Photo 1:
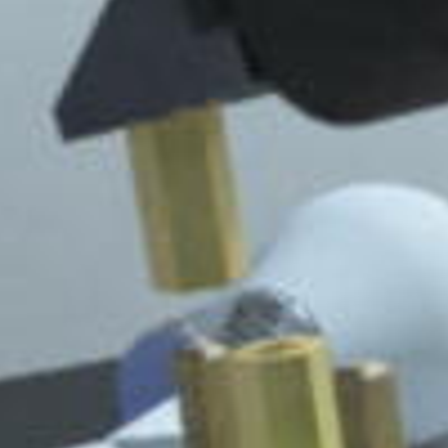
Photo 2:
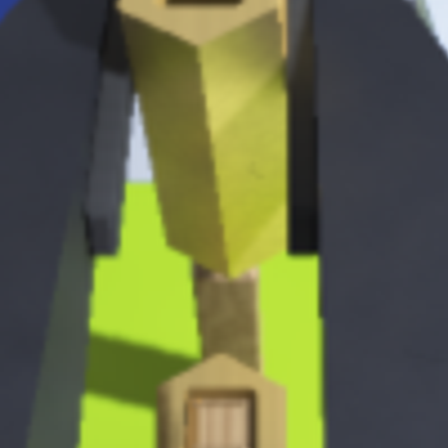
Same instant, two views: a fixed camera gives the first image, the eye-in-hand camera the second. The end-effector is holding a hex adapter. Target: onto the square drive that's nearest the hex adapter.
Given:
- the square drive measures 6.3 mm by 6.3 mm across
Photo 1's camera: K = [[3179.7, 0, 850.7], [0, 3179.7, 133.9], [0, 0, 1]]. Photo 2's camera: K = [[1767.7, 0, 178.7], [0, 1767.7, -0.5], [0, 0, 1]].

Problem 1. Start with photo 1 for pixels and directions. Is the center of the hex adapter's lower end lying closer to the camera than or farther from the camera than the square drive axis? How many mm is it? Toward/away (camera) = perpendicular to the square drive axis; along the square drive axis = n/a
0.6 mm closer
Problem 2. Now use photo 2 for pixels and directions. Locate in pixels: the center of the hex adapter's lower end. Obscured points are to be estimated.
(231, 214)
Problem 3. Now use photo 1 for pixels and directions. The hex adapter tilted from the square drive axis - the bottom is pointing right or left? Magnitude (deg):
0.8° right
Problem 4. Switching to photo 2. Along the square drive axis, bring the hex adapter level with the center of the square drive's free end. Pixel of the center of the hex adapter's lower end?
(234, 258)
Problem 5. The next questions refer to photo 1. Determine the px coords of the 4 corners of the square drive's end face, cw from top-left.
(172, 349), (202, 341), (224, 343), (194, 352)
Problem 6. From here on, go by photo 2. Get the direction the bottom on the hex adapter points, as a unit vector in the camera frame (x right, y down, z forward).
[0.08, 0.57, 0.82]
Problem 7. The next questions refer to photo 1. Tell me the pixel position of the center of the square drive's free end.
(198, 346)
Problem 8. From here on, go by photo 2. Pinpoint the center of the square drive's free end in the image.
(223, 245)
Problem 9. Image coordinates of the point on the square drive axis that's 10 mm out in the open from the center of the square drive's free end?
(219, 194)
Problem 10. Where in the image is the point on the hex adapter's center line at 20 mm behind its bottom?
(216, 100)
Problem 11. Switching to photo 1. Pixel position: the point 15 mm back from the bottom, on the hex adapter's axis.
(183, 180)
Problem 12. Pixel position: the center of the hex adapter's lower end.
(201, 283)
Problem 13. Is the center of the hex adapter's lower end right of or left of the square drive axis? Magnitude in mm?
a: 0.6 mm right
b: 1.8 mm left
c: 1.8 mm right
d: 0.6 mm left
c
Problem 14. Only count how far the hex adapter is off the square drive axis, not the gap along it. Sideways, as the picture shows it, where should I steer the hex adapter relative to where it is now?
Further left
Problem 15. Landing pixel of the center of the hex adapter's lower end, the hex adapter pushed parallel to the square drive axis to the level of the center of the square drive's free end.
(211, 345)
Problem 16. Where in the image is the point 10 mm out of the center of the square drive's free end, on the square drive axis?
(187, 278)
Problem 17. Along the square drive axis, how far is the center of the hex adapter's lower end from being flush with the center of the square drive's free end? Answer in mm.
9.0 mm
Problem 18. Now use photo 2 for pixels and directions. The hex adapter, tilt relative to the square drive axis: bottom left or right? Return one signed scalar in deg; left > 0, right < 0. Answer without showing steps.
-1.5
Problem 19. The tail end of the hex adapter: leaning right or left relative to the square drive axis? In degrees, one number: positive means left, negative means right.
1.5
